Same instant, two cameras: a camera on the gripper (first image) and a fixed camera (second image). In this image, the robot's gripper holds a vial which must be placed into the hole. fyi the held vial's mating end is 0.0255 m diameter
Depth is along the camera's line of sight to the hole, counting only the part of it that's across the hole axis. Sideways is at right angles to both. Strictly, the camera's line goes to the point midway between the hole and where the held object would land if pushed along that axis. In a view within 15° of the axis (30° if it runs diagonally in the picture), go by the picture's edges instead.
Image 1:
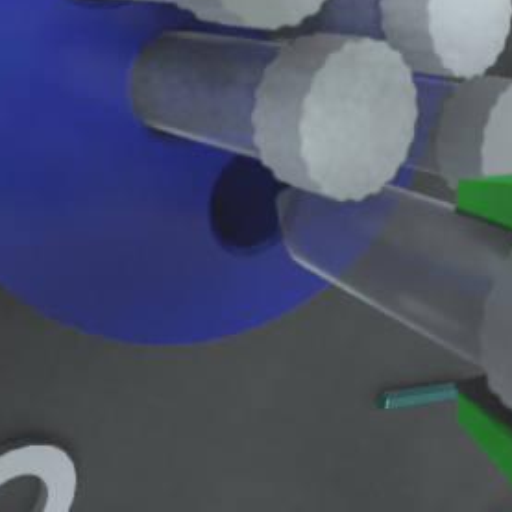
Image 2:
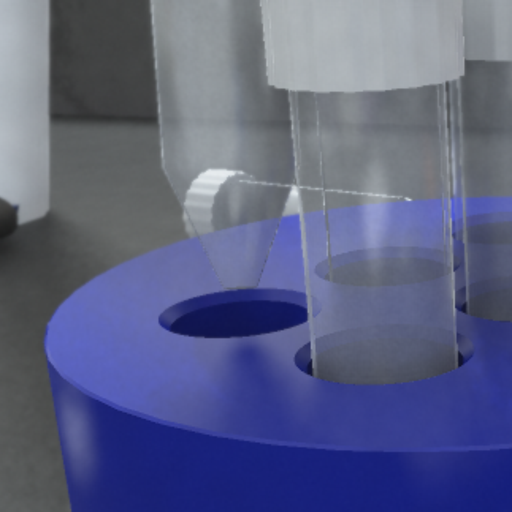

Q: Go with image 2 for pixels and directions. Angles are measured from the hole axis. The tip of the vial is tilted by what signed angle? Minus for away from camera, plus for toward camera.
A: +12.2°
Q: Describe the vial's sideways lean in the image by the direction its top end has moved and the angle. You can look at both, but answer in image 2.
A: Right, 2.3°
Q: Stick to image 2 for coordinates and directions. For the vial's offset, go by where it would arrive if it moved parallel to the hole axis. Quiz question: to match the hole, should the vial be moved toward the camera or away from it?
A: Away from it
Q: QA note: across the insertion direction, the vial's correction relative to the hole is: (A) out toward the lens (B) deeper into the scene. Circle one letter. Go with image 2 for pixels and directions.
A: B
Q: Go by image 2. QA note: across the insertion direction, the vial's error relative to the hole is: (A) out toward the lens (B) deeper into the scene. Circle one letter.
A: A
